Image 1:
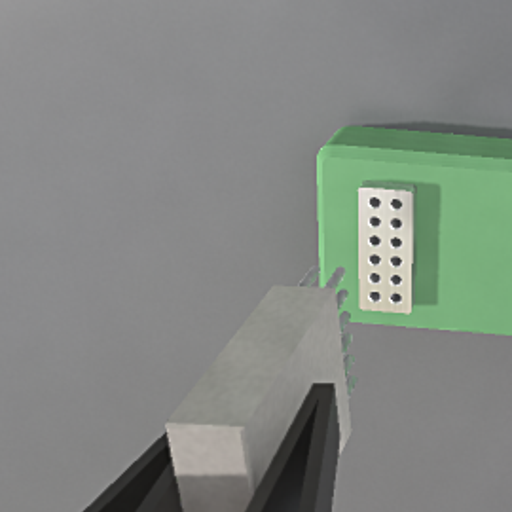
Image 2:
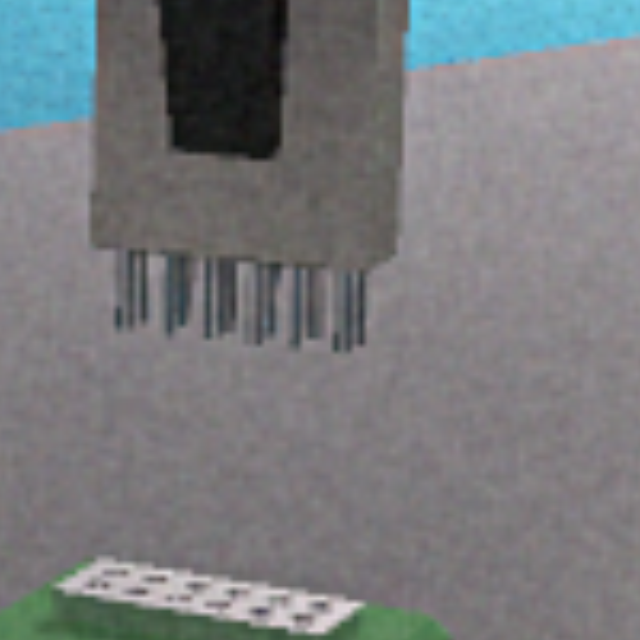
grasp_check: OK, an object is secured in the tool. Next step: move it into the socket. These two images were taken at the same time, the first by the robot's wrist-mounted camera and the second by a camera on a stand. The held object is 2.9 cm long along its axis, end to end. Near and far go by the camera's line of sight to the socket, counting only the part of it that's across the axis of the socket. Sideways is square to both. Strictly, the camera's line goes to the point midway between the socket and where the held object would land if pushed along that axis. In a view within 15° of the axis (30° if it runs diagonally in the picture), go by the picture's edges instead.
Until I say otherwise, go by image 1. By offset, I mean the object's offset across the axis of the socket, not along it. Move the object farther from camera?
Yes

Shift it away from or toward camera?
Away

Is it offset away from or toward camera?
Toward

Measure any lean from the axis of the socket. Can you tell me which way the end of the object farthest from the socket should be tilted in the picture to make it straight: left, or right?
Right

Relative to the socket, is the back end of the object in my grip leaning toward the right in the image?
No

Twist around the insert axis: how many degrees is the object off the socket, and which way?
4°, counterclockwise

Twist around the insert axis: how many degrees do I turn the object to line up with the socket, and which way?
4°, clockwise

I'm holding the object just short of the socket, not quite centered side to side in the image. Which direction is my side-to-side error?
Leftward.
